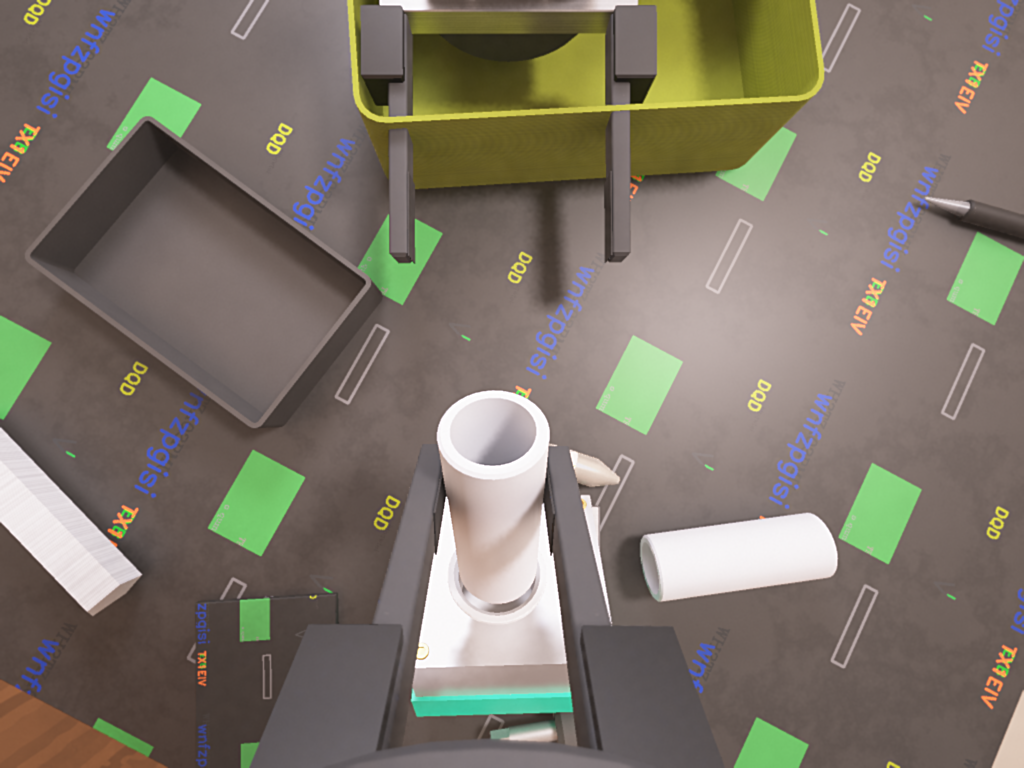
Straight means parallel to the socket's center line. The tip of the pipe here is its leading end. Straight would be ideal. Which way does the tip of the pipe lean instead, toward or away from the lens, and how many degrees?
Away from the lens, 2°

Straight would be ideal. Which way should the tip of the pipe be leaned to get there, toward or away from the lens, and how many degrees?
Toward the lens, 2°

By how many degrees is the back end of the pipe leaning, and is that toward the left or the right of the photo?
2°, toward the left.

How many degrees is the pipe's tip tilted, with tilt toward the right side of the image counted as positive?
2°

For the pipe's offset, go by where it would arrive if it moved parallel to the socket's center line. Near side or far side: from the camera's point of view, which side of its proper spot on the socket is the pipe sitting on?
Near side
